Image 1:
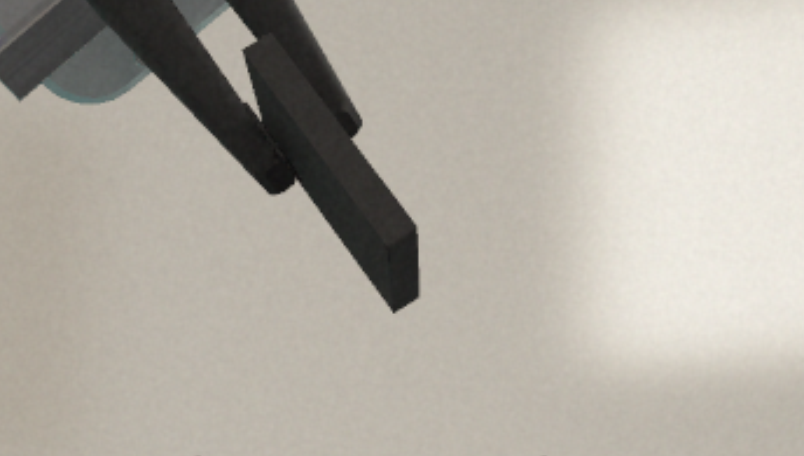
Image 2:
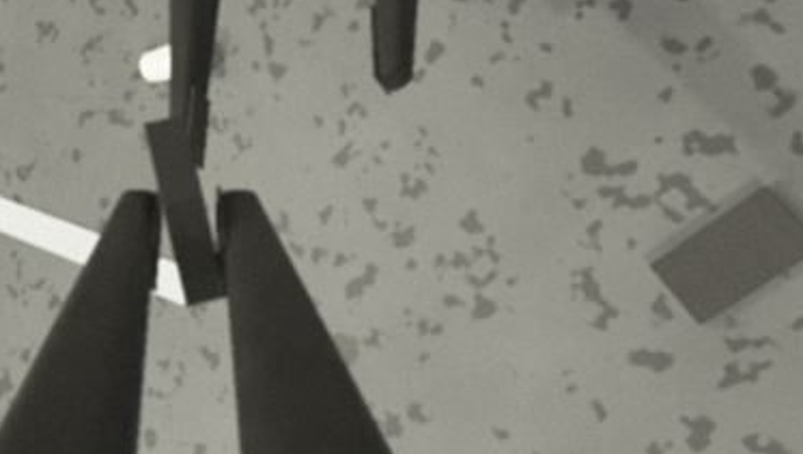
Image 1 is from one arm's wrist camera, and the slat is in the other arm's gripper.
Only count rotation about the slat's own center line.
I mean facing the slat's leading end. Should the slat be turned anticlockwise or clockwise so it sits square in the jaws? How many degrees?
Anticlockwise, 13.2 degrees

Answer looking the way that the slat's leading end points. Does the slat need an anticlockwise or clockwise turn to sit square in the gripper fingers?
Clockwise

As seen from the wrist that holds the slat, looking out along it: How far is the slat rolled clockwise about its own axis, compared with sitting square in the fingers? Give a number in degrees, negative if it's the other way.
-13.2
